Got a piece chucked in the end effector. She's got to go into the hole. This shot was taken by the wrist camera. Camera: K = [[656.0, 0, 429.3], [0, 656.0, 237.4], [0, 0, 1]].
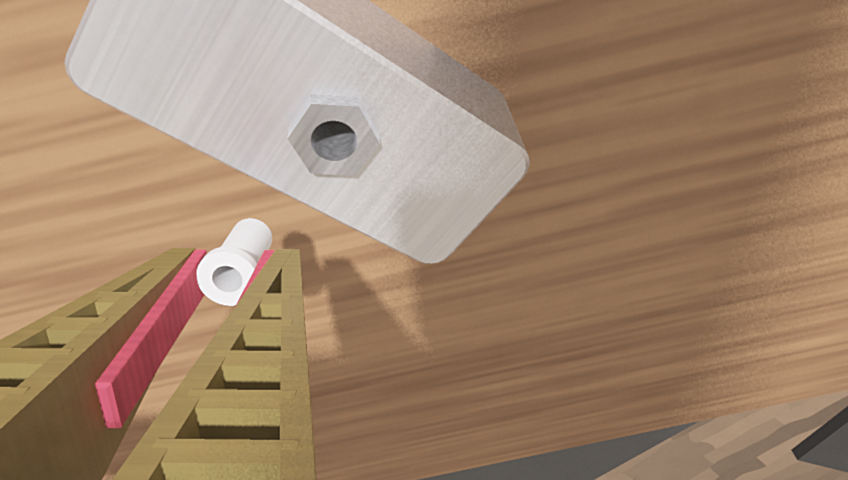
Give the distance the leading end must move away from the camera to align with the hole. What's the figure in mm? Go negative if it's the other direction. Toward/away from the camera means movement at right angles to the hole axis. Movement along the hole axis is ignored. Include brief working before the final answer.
Leading end at (252, 236), hole at (334, 141)
Gap along the axis ≈ 1.1 mm
Pushed straight in, it lands at (253, 233)
Its miss has a component of 101.5 px further from the camera
Scale that way ≈ 4.4 px/mm
Offset = 101.5 / 4.4 = 23.1 mm
Answer: -23.1
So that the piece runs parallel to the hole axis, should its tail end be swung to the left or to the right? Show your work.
Leading end at (252, 236)
10 mm back along its center line: (238, 260)
If it were straight, that would be at (246, 270)
The difference has a component of 8.4 px to the left
At about 5.7 px/mm, that's 8.4 / 5.7 = 1.5 mm
Its tail end leans asin(1.5 / 10) = 9° that way, so its leading end points to the right
Answer: Right
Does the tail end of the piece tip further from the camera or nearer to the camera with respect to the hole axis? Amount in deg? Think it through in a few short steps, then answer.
Leading end at (252, 236)
10 mm back along its center line: (238, 260)
If it were straight, that would be at (246, 270)
The difference has a component of 8.5 px nearer to the camera
At about 4.15 px/mm, that's 8.5 / 4.15 = 2.0 mm
Its tail end leans asin(2.0 / 10) = 12° that way, so its leading end points further from the camera
Answer: 12 degrees nearer
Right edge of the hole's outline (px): (356, 144)
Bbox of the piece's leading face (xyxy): [232, 218, 272, 254]
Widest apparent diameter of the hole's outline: 47 px
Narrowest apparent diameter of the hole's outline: 40 px
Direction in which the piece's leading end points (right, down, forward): [0.00, -0.42, 0.91]
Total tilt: 15 degrees
